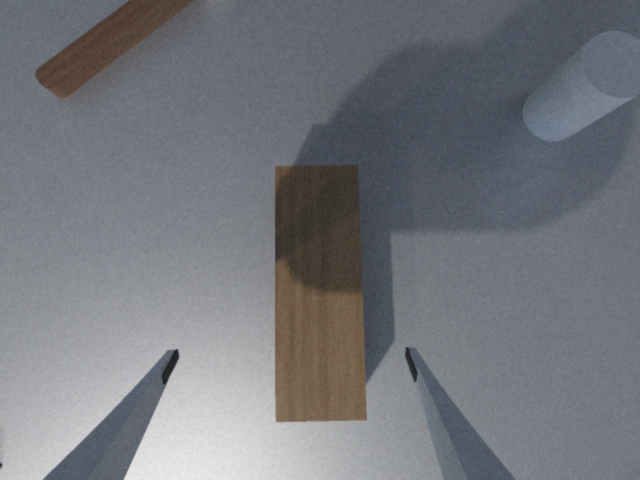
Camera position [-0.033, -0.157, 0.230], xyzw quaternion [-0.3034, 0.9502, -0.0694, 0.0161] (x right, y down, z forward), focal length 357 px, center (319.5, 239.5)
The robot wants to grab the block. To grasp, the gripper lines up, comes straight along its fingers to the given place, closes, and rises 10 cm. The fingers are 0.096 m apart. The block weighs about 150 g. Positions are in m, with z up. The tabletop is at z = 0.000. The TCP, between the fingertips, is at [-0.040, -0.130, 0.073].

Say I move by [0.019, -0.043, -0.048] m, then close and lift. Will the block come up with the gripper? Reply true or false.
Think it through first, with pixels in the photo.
Open fingertips: [232, 255] and [398, 255]
Their height above the table: 0.025 m
Way in: clear.
The fingers overlap it by 0.018 m from their tips.
Width at the pads: 0.045 m
Once gripped, the pads press on it head-on.
Weight: about 150 g
Center of mass: [318, 287]
The pads can hold that.
Answer: true
